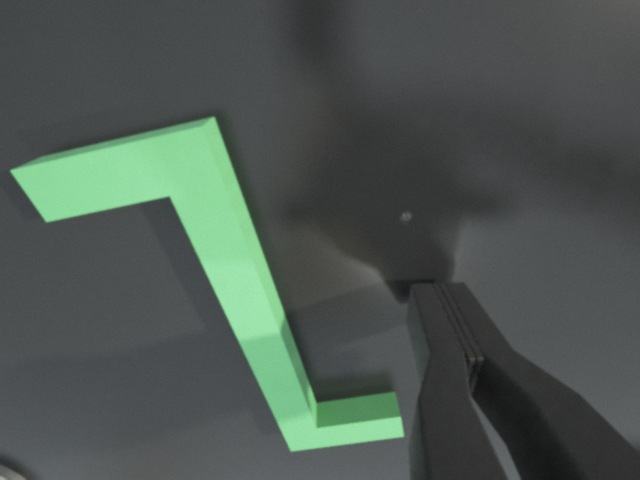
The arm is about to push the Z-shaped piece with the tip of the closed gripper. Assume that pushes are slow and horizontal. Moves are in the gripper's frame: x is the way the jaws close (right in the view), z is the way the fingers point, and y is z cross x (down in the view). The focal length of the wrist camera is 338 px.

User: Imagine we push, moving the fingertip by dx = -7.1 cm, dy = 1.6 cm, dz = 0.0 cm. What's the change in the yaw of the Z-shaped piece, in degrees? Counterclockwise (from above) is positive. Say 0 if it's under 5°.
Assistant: -10
